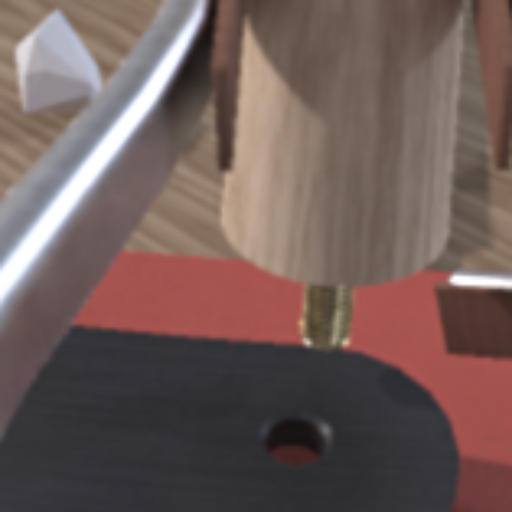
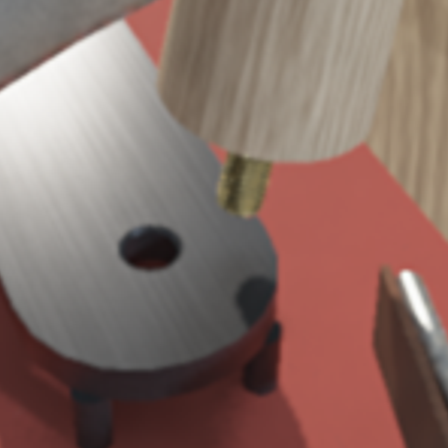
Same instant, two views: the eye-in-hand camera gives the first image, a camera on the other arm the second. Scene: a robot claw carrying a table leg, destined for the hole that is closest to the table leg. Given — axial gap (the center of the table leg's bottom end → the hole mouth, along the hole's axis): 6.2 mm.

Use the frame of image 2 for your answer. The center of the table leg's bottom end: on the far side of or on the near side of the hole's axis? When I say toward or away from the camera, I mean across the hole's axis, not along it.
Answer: far side
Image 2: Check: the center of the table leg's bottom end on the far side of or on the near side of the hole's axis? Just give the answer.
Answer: far side
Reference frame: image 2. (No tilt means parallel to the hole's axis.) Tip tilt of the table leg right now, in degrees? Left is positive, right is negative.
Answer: +9°
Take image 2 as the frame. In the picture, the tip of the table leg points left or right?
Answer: left
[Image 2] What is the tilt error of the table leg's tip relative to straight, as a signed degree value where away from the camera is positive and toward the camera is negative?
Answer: -5°
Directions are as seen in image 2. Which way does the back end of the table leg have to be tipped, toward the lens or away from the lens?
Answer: Toward the lens
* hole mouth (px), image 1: [295, 438]
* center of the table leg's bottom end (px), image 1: [325, 336]
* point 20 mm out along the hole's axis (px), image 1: [306, 324]
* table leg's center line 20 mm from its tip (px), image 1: [337, 195]
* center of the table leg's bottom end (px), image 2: [239, 202]
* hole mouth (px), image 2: [150, 247]
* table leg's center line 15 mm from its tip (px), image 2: [262, 105]
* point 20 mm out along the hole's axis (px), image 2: [145, 128]
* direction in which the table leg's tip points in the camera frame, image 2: [-0.13, 0.77, 0.62]
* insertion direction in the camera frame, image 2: [0.03, 0.73, 0.68]
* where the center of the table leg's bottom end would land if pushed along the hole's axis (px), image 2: [238, 237]
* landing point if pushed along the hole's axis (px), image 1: [321, 369]
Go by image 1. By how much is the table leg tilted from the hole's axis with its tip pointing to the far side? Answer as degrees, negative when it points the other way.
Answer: -10
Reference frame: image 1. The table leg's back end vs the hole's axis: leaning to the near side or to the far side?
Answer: far side
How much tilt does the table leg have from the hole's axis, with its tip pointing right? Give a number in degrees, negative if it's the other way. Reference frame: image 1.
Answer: 1
